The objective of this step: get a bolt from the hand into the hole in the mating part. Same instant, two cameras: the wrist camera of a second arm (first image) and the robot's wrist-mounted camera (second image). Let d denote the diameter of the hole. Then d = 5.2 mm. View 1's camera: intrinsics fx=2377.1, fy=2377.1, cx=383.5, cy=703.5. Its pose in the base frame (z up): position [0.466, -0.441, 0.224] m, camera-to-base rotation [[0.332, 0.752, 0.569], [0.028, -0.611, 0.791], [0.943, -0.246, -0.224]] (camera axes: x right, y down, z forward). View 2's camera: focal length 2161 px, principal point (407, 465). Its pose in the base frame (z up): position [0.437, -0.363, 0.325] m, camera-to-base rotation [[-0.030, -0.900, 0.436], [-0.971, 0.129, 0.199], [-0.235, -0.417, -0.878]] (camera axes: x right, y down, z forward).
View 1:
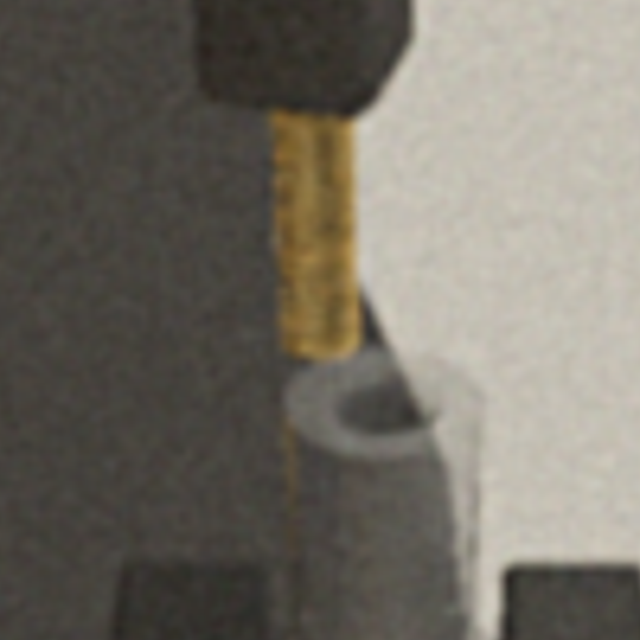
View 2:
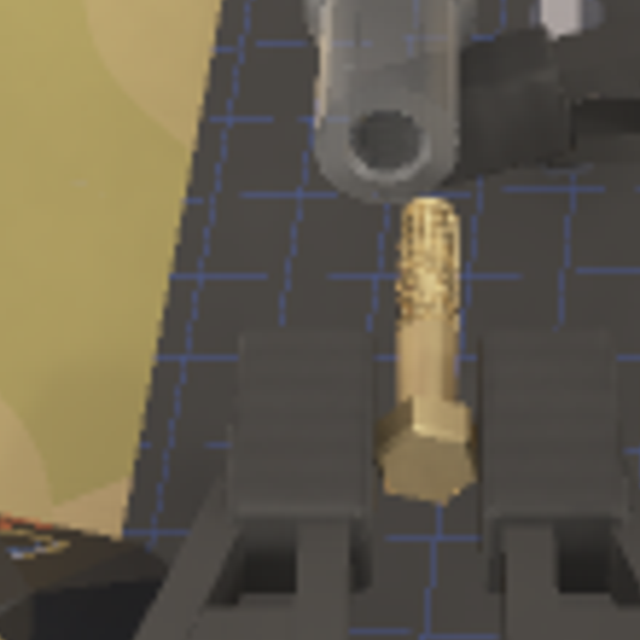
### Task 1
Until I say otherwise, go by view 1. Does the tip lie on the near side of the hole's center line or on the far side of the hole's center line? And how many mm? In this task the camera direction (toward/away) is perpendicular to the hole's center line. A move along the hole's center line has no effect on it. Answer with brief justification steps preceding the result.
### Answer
View 1: tip at (320, 341), hole at (384, 401)
View 2: tip at (428, 217), hole at (386, 146)
Let g be the gap along the axis, d the offset away from view 1's camera, and s the offset to the right in view 1
s ≈ -3.2 mm
In view 1 it looks 2.9 mm out along the axis: 0.84 g + 0.54 d + 0.01 s = 2.9
In view 2 it looks 3.1 mm across the axis (right is positive): -0.95 d - 0.31 s = 3.1
Solving: g = 4.9 mm, d = -2.2 mm
Answer: 2.2 mm to the near side
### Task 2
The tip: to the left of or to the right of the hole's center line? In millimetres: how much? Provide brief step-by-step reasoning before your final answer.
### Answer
Tip at (320, 341), hole at (384, 401)
Gap along the axis ≈ 4.9 mm
Pushed straight in, it lands at (321, 425)
Its miss has a component of 62.3 px left
Scale that way ≈ 19.48 px/mm
Offset = 62.3 / 19.48 = 3.2 mm
Answer: 3.2 mm left
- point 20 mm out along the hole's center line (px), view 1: (384, 34)
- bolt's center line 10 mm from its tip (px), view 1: (316, 158)
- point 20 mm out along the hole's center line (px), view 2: (380, 332)
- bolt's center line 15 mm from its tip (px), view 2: (428, 361)
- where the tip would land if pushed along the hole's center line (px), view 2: (428, 175)
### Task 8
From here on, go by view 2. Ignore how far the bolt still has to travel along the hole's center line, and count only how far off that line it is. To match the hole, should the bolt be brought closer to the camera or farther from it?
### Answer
Closer
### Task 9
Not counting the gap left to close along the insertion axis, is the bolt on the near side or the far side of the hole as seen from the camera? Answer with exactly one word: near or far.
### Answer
far
